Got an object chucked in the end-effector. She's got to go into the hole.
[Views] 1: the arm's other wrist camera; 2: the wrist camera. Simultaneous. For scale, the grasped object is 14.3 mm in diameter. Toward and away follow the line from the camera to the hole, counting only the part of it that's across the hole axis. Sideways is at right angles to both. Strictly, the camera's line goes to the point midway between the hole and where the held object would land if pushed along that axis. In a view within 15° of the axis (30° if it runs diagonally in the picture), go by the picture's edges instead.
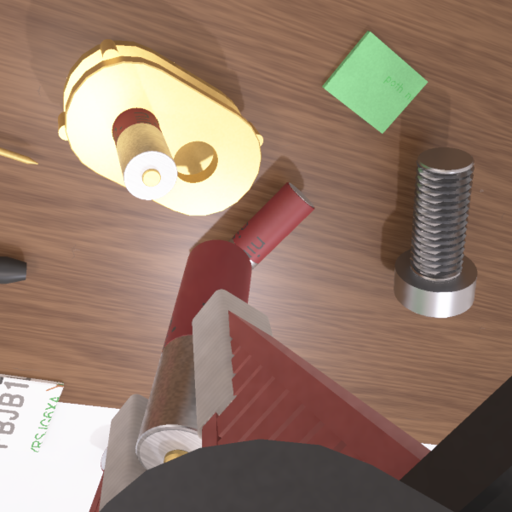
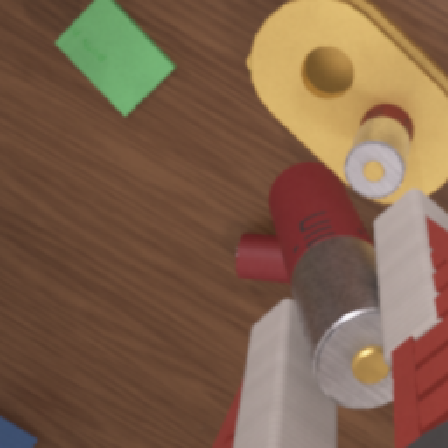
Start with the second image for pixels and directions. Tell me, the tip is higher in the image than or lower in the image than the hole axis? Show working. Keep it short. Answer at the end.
Tip at [306, 197], hole at [327, 72]
Gap along the axis ≈ 67.0 mm
Pushed straight in, it lands at [354, 103]
Its miss has a component of 29.5 px toward the bottom of the picture
Scale that way ≈ 3.58 px/mm
Offset = 29.5 / 3.58 = 8.2 mm
Answer: Lower
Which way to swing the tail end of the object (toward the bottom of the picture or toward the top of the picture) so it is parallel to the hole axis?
Up
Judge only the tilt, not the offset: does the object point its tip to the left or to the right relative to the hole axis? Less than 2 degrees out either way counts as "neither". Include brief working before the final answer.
Tip at [306, 197]
50 mm back along its center line: [370, 361]
If it were straight, that would be at [226, 352]
The difference has a component of 138.9 px to the right
At about 7.97 px/mm, that's 138.9 / 7.97 = 17.4 mm
Its tail end leans asin(17.4 / 50) = 20° that way, so its tip points to the left
Answer: Left
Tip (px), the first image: [219, 265]
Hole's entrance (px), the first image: [195, 162]
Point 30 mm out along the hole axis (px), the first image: [217, 207]
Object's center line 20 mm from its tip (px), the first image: [207, 326]
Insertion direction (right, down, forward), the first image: [-0.18, -0.48, 0.86]
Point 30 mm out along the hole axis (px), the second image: [305, 101]
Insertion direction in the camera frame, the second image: [0.15, -0.23, 0.96]
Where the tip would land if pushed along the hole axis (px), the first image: [168, 144]
